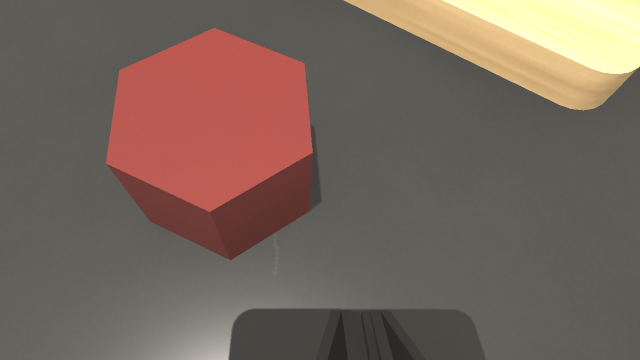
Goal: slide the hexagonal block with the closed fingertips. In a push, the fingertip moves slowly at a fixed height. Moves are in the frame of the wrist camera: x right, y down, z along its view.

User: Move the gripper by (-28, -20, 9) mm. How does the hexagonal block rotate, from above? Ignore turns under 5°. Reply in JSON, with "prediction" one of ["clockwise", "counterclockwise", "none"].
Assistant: {"prediction": "clockwise"}

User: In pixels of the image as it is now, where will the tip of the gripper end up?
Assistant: (203, 218)

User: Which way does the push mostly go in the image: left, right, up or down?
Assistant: left

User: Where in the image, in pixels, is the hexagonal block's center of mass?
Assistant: (222, 146)

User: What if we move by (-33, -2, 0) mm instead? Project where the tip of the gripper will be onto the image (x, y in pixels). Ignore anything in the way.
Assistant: (165, 327)
